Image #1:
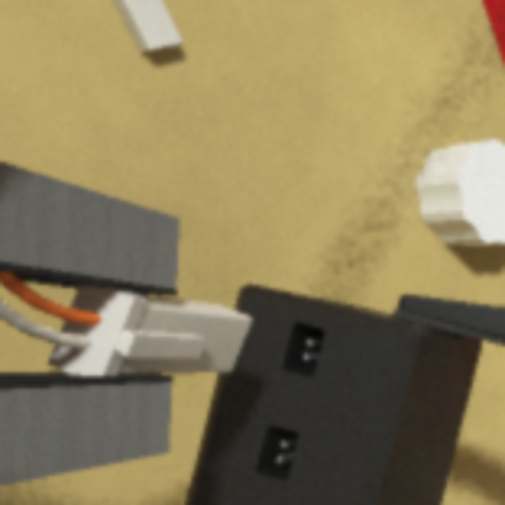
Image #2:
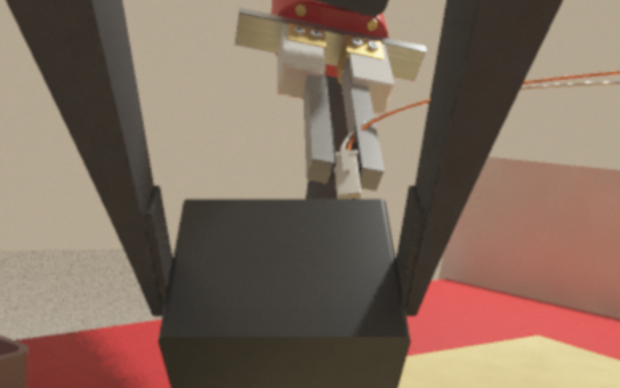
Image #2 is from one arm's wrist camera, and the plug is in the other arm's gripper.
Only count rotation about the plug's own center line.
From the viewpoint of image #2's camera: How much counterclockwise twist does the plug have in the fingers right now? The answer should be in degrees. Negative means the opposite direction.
19

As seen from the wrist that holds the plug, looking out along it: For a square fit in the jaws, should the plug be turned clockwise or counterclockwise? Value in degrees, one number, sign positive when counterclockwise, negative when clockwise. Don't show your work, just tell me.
19
